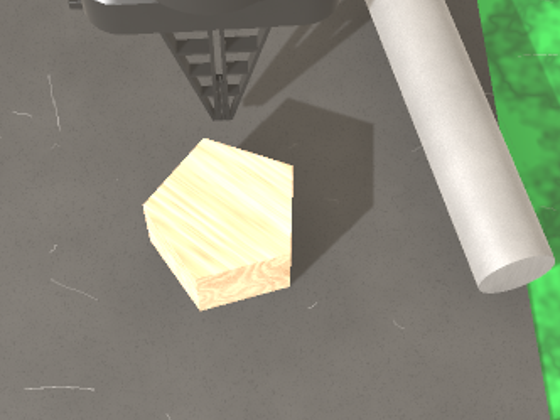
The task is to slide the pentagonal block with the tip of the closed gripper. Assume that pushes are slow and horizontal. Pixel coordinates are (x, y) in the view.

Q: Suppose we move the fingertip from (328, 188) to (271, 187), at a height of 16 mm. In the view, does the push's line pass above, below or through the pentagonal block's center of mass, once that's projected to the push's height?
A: Above it

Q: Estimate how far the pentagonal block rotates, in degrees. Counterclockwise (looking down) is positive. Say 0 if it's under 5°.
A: 18
